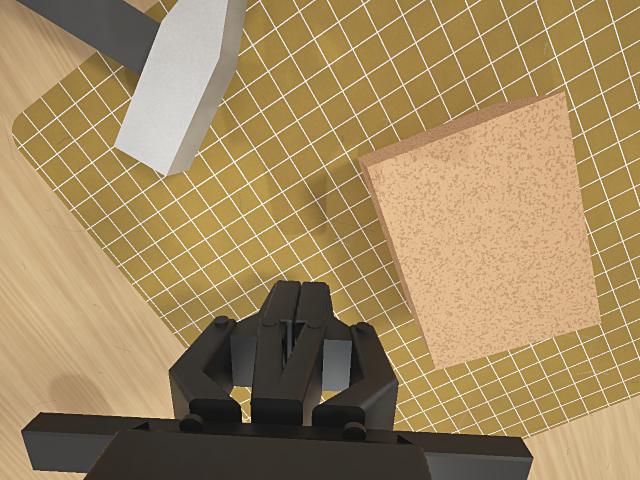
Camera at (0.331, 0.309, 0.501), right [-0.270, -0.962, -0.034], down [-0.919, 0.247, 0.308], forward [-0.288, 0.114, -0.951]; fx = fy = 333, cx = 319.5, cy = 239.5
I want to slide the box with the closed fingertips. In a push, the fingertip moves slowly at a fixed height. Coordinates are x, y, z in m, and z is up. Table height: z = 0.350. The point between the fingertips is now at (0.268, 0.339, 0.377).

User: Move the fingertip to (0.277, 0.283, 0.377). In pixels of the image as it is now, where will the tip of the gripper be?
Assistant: (430, 253)

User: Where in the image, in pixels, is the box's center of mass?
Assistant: (467, 232)

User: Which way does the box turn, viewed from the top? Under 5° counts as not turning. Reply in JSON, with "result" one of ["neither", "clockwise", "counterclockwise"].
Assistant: {"result": "neither"}
